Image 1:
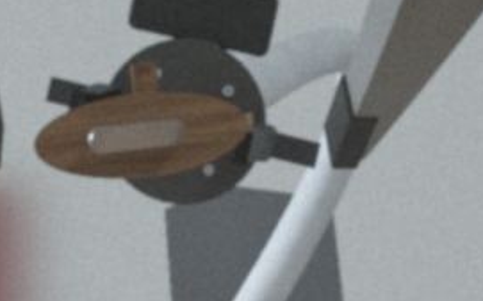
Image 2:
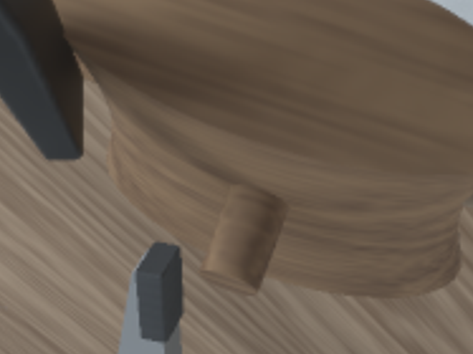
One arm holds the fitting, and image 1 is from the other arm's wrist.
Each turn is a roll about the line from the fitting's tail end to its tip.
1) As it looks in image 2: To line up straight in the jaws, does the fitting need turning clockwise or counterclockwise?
Counterclockwise
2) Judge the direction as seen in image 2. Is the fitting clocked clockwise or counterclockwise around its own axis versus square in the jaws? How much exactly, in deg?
20.4° clockwise
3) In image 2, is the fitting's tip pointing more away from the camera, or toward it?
Away
